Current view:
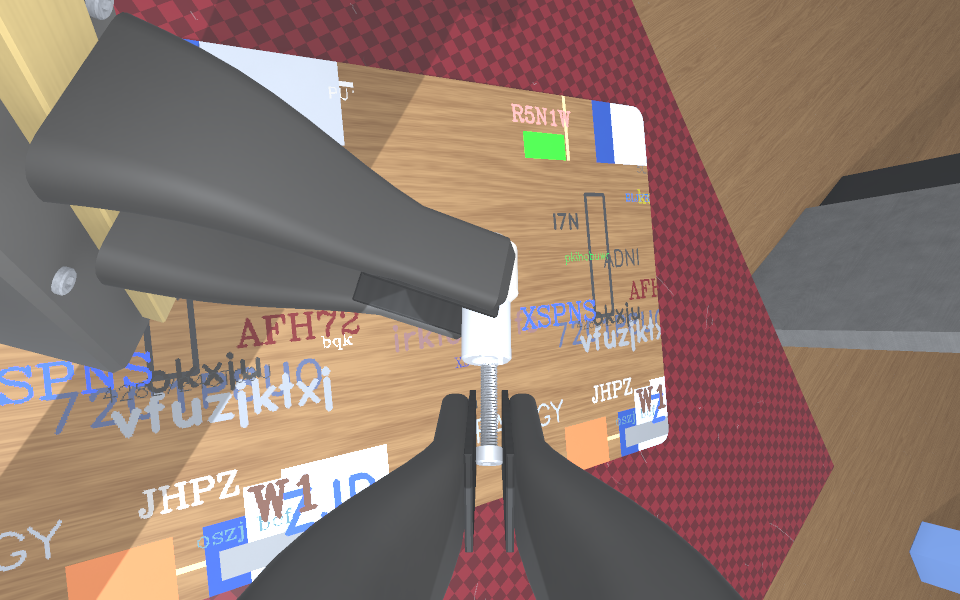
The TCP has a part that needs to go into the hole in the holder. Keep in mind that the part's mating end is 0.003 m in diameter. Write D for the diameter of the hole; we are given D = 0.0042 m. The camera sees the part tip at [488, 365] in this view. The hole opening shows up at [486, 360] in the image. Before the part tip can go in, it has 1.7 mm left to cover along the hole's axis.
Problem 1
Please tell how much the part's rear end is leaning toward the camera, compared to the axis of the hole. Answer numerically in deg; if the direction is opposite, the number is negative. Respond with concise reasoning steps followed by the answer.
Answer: If it were straight, the part would be seen about 76° from end-on
It's seen about 71° from end-on
Its rear end leans 76 - 71 = 5° toward the camera, so its tip points away from the camera
=> 5
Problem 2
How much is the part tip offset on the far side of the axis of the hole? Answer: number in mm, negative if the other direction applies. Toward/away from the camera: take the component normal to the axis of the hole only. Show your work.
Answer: Tip at [488, 365], hole at [486, 360]
Gap along the axis ≈ 1.7 mm
Pushed straight in, it lands at [488, 355]
Its miss has a component of 5.0 px toward the camera
Scale that way ≈ 1.4 px/mm
Offset = 5.0 / 1.4 = 3.6 mm
=> -3.6
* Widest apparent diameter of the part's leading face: 17 px
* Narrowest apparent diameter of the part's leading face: 6 px
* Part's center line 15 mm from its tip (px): [489, 453]
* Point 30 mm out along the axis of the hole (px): [486, 541]
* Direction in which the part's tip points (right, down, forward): [0.01, -0.90, 0.43]
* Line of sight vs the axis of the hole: 76°
